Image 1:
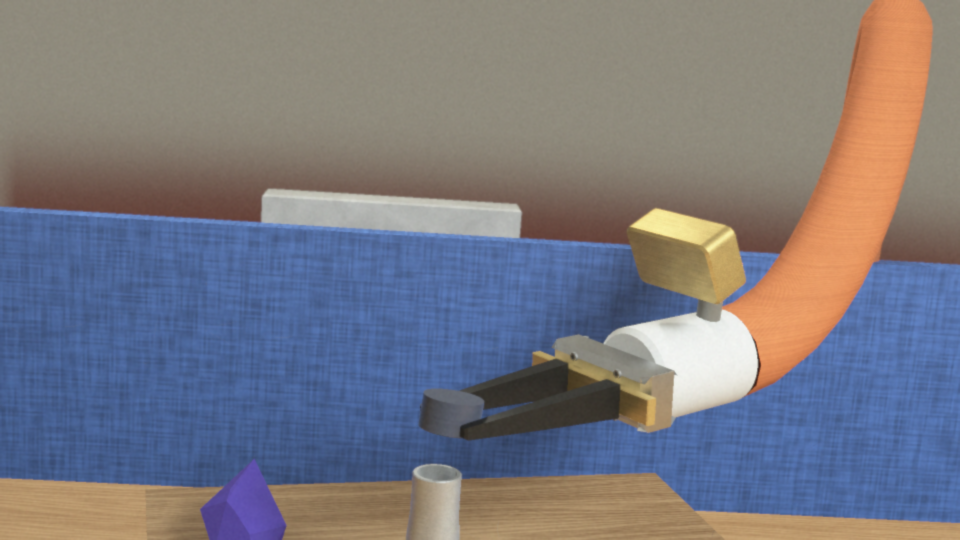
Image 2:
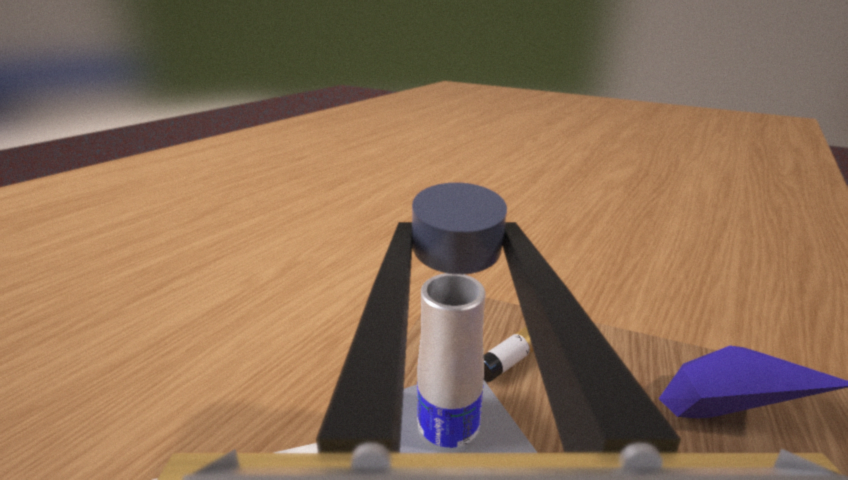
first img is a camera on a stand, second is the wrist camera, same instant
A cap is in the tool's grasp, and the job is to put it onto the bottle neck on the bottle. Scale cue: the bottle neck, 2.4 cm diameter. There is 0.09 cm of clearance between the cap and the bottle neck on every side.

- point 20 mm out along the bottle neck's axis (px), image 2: (454, 242)
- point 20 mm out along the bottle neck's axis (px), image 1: (439, 433)
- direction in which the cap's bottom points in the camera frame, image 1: [-0.16, 0.98, 0.12]

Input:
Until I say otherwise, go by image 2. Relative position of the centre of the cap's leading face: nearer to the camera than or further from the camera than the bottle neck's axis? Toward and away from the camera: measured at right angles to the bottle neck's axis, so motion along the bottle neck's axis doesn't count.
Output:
nearer

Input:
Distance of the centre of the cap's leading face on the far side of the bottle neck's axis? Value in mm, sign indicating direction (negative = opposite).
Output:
-5.3

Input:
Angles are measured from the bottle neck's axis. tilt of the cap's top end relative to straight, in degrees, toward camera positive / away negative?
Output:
+7°

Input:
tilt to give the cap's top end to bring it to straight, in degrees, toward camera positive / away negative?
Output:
-7°
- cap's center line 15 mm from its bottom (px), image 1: (453, 399)
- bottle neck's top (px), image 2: (453, 289)
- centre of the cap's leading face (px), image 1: (448, 429)
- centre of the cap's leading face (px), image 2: (456, 246)
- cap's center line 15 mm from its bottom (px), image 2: (459, 208)
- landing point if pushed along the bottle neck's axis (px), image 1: (445, 470)

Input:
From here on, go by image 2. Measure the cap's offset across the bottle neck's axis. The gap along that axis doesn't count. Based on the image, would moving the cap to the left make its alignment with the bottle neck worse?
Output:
No

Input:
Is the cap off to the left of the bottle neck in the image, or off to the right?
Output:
It's off to the right.
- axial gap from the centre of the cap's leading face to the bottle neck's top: 21.3 mm

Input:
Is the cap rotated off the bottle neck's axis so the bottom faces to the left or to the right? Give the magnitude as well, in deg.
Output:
left, 1°
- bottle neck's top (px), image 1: (437, 472)
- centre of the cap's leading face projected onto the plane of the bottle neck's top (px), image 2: (455, 298)

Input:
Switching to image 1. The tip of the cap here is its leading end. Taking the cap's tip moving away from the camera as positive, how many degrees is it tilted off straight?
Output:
-5°

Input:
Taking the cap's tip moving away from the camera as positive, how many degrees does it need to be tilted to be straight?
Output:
5°
